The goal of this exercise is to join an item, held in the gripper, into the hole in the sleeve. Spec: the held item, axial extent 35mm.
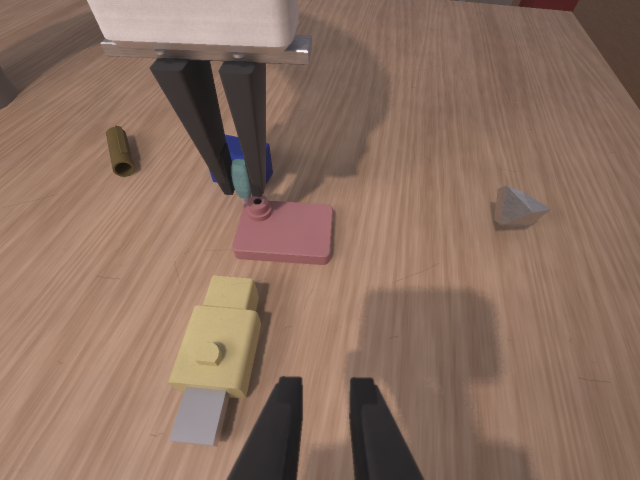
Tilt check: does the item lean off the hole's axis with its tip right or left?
left
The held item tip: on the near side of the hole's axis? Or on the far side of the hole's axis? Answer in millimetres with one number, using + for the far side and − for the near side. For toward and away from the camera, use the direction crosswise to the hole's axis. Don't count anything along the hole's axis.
-2.7
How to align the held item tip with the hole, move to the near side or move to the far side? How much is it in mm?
far side, 2.7 mm
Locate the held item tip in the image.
(245, 201)
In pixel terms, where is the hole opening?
(257, 201)
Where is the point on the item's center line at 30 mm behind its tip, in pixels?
(240, 168)
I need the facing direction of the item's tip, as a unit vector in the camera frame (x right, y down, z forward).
[-0.07, 0.60, 0.80]
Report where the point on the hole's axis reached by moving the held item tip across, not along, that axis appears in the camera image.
(256, 196)
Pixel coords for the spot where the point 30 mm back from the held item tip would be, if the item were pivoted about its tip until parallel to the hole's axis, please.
(238, 168)
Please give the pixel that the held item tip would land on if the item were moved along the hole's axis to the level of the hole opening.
(247, 206)
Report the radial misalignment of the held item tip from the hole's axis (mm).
8.5 mm
